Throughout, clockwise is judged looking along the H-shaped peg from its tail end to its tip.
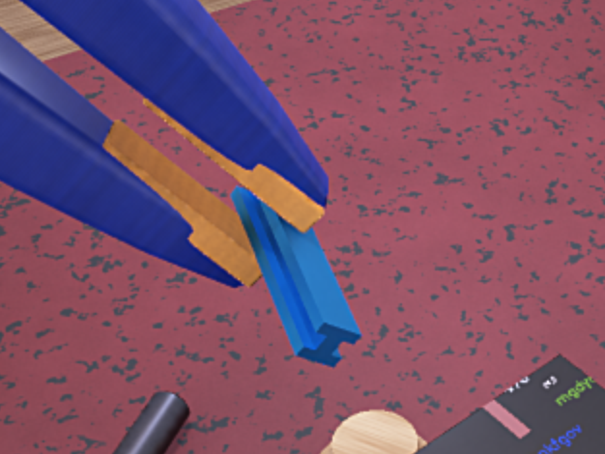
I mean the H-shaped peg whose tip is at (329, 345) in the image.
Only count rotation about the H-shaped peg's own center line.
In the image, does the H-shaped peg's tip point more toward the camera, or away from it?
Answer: Toward
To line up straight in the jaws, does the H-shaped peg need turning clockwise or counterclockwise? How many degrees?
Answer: Counterclockwise, 7 degrees
